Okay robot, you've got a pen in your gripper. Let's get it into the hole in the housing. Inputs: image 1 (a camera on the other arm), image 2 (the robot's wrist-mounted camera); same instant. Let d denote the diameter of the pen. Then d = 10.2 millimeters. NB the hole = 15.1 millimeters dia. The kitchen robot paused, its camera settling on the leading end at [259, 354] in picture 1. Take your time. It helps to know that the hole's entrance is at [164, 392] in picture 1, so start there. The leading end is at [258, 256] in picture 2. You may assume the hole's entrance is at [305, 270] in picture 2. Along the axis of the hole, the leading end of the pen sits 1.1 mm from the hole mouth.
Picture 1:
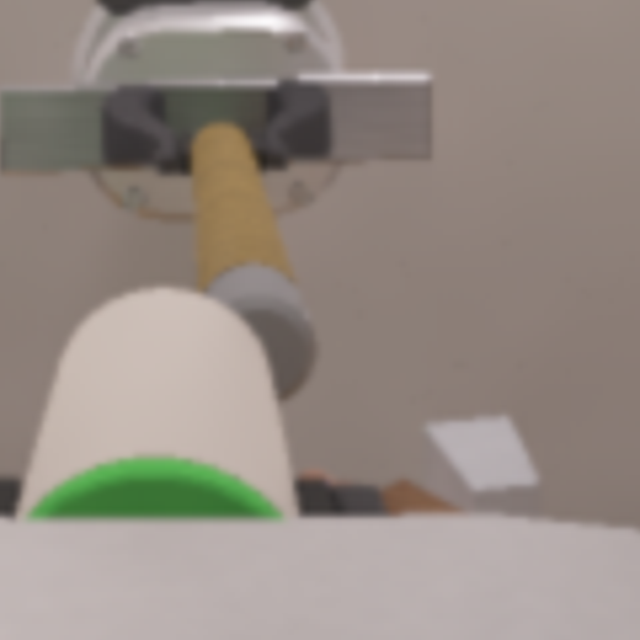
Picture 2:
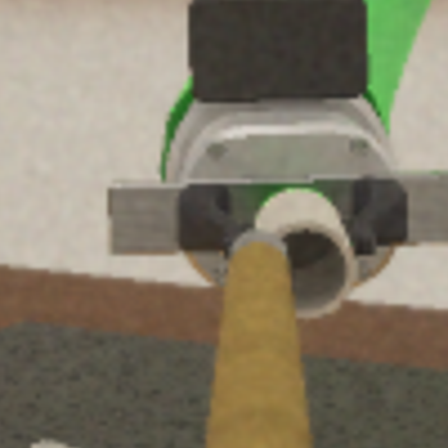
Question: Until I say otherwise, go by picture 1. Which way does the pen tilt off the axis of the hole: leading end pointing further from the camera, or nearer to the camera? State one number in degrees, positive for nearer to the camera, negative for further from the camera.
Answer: 0
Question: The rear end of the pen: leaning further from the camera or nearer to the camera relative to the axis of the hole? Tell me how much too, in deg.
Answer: 0 deg
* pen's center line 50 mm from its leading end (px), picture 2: [258, 320]
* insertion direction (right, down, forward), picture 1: [-0.01, 0.10, -0.99]
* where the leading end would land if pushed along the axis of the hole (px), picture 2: [258, 255]
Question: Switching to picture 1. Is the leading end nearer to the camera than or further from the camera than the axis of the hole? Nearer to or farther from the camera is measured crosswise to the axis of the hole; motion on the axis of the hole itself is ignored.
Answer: nearer
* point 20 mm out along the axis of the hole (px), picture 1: [166, 334]
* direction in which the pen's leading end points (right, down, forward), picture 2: [-0.01, -0.12, 0.99]
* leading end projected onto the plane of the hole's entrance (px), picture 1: [259, 358]
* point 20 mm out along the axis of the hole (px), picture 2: [309, 293]
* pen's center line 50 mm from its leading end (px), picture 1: [238, 243]
